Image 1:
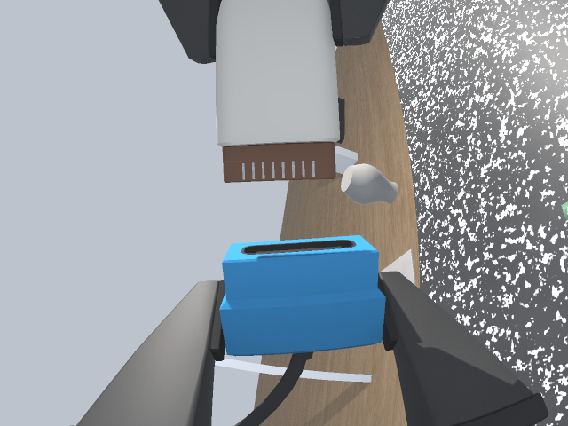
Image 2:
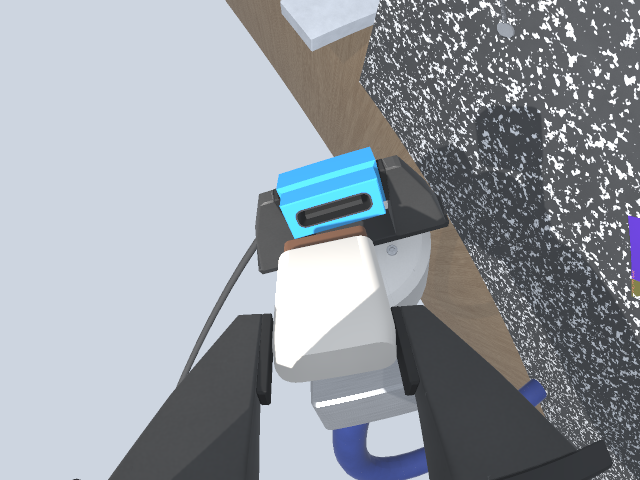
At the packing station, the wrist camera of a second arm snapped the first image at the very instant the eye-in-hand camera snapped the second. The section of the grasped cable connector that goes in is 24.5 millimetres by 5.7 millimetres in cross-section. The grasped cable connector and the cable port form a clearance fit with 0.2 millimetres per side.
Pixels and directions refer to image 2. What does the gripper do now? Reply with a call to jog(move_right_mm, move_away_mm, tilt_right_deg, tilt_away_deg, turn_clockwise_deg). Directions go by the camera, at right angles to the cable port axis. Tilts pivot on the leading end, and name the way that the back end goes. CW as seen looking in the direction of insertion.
jog(3.5, -0.5, -1, 2, -5)
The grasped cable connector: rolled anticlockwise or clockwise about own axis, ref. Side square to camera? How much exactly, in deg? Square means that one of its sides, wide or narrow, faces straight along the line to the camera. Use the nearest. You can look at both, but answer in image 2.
9° anticlockwise
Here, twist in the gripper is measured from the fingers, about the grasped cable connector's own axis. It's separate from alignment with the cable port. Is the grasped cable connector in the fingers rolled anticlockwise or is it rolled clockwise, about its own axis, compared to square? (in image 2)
anticlockwise
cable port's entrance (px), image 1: [298, 247]
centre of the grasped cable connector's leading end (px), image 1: [279, 180]
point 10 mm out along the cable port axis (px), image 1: [296, 203]
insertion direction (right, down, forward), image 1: [0.06, 0.98, 0.17]
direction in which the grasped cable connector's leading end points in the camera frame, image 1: [0.03, 0.99, 0.14]
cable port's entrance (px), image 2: [333, 210]
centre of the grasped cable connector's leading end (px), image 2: [325, 240]
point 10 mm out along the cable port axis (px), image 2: [335, 227]
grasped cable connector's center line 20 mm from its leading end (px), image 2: [329, 287]
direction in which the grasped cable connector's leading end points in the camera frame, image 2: [-0.04, -0.58, 0.81]
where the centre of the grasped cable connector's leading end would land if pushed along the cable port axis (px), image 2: [323, 212]
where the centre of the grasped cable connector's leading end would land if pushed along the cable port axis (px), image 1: [283, 247]
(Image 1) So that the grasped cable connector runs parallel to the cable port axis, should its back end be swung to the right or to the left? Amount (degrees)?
1° left
